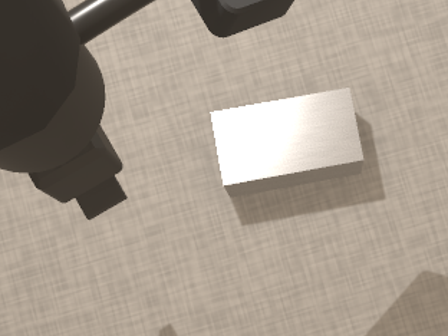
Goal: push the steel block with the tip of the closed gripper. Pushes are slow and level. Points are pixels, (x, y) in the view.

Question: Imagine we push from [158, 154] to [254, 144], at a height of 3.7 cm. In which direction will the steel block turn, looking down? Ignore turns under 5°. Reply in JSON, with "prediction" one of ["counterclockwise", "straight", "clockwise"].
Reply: {"prediction": "straight"}
